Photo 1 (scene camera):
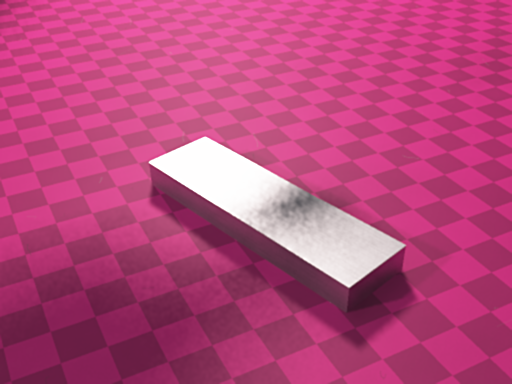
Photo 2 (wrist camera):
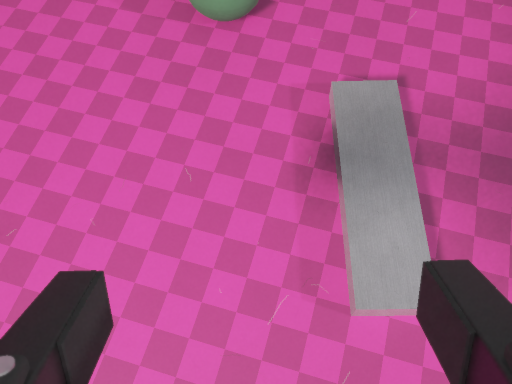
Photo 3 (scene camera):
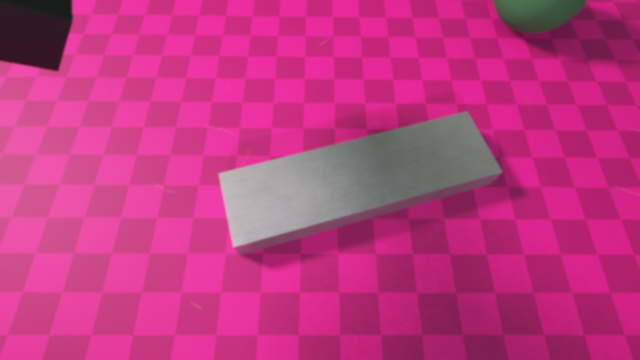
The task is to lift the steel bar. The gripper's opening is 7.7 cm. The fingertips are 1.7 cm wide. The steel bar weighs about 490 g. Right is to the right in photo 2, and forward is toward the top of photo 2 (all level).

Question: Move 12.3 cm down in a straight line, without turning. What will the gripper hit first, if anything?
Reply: The table
